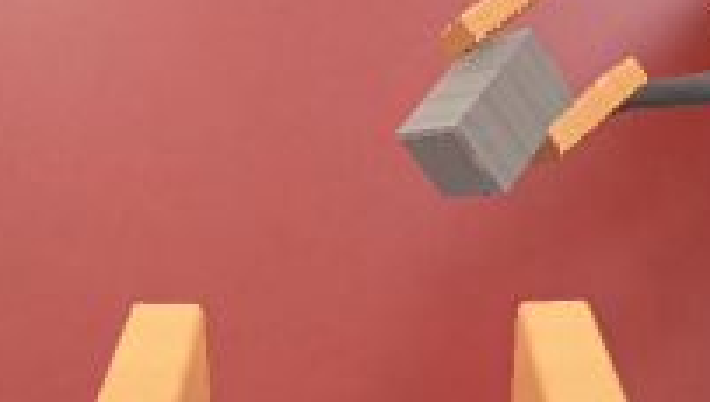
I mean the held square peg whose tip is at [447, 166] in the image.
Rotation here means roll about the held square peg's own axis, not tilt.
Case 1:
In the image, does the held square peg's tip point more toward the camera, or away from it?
toward
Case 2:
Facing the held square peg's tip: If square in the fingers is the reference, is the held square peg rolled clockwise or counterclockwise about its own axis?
clockwise
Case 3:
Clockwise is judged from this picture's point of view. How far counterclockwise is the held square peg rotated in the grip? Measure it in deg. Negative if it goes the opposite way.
-19
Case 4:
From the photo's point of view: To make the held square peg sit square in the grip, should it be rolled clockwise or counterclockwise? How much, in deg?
counterclockwise, 19°
